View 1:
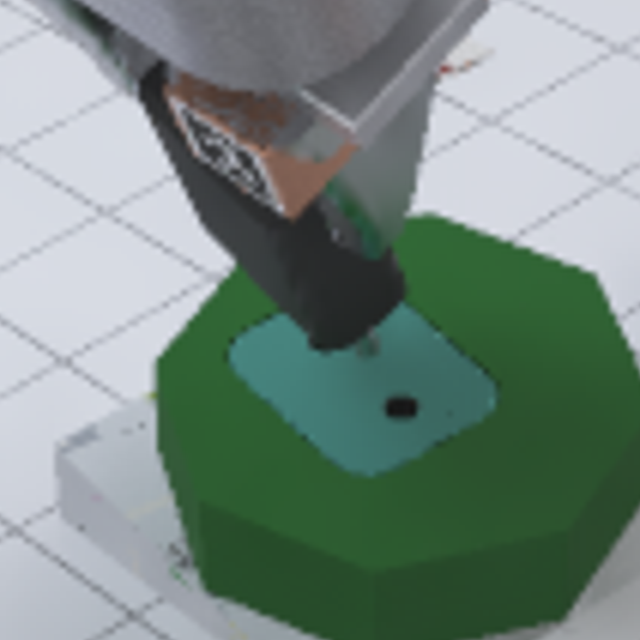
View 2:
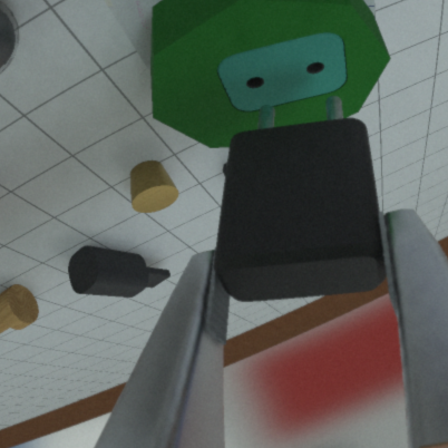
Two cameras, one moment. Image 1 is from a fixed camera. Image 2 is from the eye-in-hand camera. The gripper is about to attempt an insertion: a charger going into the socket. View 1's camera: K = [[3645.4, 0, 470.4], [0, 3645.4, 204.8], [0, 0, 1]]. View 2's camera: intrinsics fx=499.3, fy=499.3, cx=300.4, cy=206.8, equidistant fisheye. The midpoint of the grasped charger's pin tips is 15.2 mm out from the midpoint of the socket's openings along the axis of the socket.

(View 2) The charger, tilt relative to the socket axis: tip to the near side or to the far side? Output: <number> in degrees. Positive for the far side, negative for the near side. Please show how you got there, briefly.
If it were straight, the charger would be seen about 56° from end-on
It's seen about 37° from end-on
Its back end leans 56 - 37 = 19° to the near side, so its tip points to the far side
Final answer: 19

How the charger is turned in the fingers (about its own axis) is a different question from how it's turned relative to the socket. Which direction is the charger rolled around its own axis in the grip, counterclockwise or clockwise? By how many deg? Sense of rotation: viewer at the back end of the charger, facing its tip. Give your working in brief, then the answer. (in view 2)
Across its tip, its midline runs from (260, 110) to (340, 100)
Square in the fingers, that would run from (261, 115) to (339, 94)
So it's rolled about 10° clockwise
Final answer: clockwise, 10 degrees

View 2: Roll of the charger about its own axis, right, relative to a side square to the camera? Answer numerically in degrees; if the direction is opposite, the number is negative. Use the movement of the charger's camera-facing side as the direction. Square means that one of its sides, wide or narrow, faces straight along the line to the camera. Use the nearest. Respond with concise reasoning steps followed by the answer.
Across its tip, its midline runs from (260, 110) to (340, 100)
Square to the camera, that would run from (259, 105) to (340, 105)
So it's rolled about 9° left
Final answer: -9

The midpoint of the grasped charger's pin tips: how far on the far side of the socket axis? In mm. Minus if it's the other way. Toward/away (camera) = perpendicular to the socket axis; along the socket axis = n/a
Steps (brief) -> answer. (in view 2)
View 2: tip at (300, 105), socket at (285, 75)
View 1: tip at (328, 307), socket at (362, 373)
Let g be the gap along the axis, d the offset away from view 2's camera, and s the offset to the right in view 2
s ≈ 2.2 mm
In view 2 it looks 9.3 mm out along the axis: 0.8 g + 0.61 d - 0.01 s = 9.3
In view 1 it looks -5.1 mm across the axis (right is positive): 0.8 d - 0.6 s = -5.1
Solving: g = 15.3 mm, d = -4.7 mm
Final answer: -4.7

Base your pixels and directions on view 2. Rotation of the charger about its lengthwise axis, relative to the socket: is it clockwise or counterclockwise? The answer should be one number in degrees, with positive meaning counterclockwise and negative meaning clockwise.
0

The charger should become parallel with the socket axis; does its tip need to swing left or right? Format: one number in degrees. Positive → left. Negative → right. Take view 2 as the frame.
8

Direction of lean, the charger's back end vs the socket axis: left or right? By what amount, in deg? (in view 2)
left, 8 degrees

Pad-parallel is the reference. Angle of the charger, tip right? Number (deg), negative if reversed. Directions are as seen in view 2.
0
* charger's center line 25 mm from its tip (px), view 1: (293, 231)
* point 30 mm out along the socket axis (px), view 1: (360, 231)
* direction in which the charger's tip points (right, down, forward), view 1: [0.17, 0.47, 0.87]
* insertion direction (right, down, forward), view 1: [-0.01, 0.74, 0.68]
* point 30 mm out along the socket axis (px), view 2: (304, 159)
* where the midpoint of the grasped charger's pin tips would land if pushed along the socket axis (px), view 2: (290, 64)
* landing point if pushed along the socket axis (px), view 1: (329, 378)

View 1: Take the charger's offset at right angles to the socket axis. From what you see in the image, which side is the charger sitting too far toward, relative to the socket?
The left

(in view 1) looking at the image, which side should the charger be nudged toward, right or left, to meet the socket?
right
